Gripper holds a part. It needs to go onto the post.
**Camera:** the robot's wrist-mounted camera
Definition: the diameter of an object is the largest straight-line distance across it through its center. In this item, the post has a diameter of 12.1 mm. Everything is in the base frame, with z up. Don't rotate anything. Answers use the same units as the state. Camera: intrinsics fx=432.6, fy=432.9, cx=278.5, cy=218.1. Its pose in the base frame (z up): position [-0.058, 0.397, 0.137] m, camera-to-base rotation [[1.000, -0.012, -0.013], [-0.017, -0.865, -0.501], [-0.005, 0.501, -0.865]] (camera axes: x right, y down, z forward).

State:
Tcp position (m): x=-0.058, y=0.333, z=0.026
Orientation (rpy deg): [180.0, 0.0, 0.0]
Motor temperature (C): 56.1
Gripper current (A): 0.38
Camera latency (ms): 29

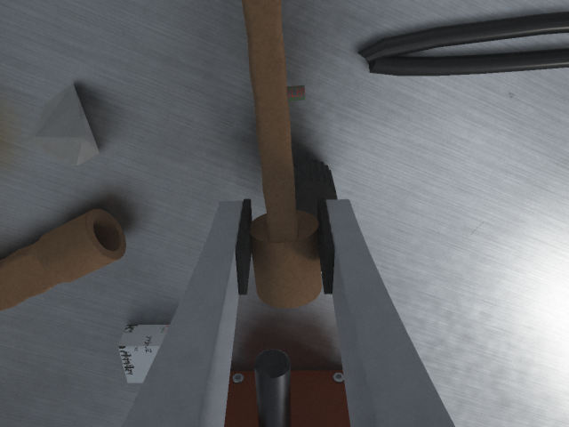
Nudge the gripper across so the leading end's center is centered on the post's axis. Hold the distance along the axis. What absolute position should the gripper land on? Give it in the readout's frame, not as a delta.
x=-0.064, y=0.333, z=0.027
